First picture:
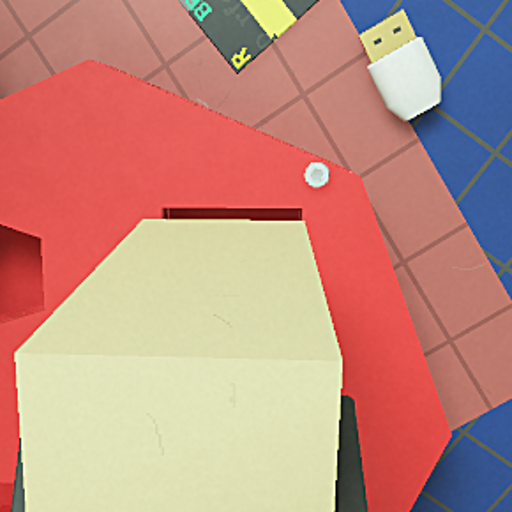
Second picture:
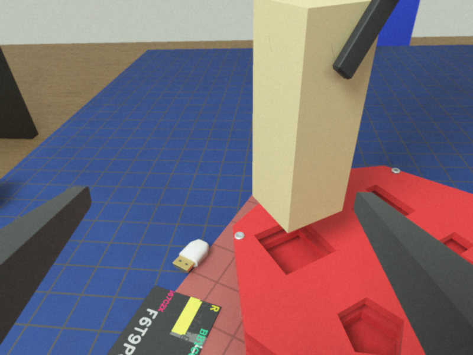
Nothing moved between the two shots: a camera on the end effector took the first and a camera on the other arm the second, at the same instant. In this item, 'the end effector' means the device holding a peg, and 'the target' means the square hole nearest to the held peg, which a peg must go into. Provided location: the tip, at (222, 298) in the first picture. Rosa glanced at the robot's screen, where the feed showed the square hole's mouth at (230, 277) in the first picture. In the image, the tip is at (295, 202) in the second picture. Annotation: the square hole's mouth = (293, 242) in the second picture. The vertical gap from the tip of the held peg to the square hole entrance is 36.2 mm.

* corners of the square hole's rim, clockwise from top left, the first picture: (161, 207), (302, 208), (297, 345), (162, 342)
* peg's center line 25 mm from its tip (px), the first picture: (216, 324)
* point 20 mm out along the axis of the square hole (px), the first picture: (227, 291)
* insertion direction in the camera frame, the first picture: [0.09, -0.29, 0.95]
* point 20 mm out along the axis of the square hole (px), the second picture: (295, 220)
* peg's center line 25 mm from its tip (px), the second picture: (299, 168)
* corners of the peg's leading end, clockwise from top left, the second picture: (252, 195), (302, 178), (342, 210), (287, 233)
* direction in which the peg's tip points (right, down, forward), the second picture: [0.02, 0.81, 0.58]
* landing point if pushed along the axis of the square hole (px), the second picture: (292, 244)
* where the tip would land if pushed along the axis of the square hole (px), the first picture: (228, 272)

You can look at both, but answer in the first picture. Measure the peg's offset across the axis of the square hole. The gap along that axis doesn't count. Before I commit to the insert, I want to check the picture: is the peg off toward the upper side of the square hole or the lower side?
It's off toward the upper side in the picture.

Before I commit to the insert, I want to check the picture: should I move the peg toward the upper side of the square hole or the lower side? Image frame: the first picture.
Move it toward the lower side in the picture.

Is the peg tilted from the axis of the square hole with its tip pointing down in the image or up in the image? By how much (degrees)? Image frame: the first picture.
2° up

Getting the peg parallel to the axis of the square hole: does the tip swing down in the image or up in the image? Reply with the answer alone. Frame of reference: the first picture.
down

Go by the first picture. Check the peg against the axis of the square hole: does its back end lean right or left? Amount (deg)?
0°

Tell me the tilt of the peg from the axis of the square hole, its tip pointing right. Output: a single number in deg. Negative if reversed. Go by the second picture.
-1

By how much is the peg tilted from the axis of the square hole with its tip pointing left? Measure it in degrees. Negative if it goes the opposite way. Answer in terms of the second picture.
1
